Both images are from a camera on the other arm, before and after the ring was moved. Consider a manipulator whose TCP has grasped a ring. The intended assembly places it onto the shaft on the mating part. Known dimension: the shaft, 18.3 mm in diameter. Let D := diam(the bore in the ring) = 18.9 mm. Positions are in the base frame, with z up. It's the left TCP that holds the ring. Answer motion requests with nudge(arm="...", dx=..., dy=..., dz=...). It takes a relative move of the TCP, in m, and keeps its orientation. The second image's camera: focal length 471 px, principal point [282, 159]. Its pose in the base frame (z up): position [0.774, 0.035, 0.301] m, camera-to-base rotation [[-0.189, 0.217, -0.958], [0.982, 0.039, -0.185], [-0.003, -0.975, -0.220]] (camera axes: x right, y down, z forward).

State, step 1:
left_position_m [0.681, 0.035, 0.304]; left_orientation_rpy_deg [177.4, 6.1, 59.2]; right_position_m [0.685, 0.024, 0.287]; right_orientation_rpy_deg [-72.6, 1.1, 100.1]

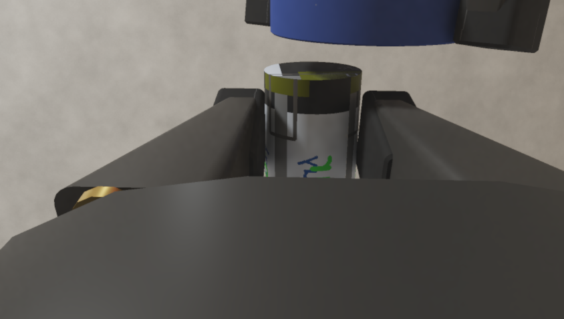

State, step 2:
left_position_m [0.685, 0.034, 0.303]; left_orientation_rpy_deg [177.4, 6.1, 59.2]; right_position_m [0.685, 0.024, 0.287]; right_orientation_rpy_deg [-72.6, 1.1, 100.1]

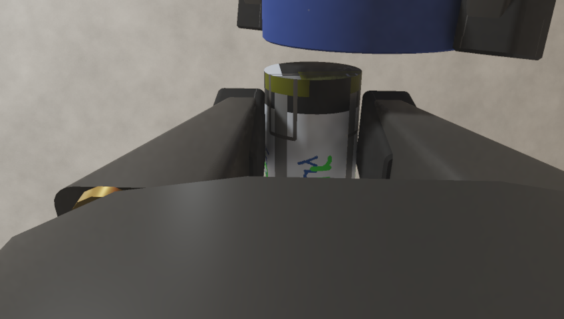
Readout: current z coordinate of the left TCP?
0.303 m
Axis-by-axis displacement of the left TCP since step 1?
[0.004, -0.001, -0.001]
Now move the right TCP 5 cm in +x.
nudge(arm="right", dx=0.050, dy=0.000, dz=0.000)
